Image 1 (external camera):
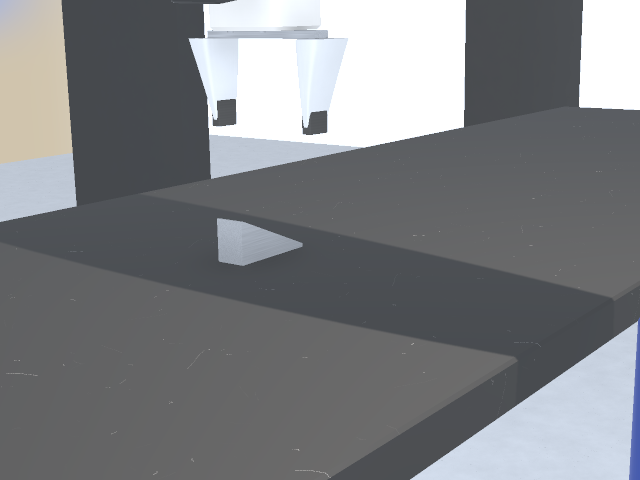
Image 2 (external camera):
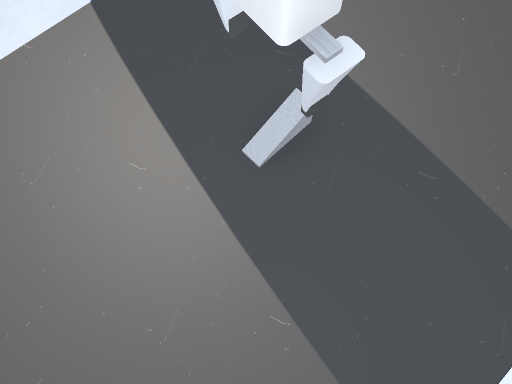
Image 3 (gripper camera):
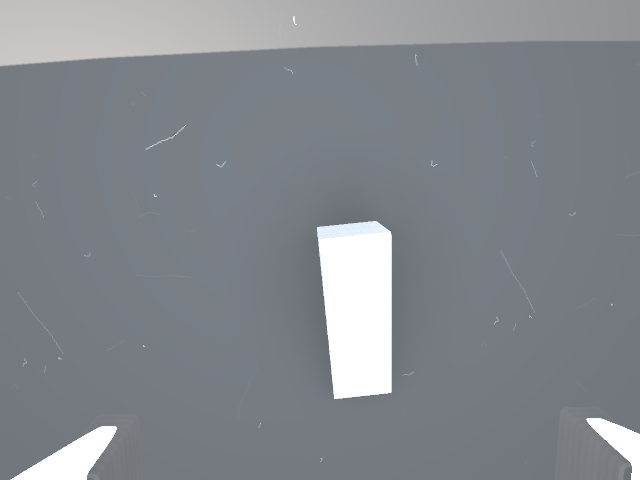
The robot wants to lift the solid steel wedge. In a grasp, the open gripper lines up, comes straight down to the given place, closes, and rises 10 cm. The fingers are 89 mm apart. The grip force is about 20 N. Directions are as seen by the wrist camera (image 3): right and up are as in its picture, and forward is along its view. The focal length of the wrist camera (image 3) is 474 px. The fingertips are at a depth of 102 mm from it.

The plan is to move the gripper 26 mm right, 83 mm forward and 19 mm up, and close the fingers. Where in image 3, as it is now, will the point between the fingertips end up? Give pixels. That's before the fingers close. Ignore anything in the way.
(404, 307)

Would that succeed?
Yes.

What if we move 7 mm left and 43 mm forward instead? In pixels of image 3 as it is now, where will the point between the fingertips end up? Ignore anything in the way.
(318, 388)

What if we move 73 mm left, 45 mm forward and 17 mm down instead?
(107, 442)

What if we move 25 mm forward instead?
(345, 410)
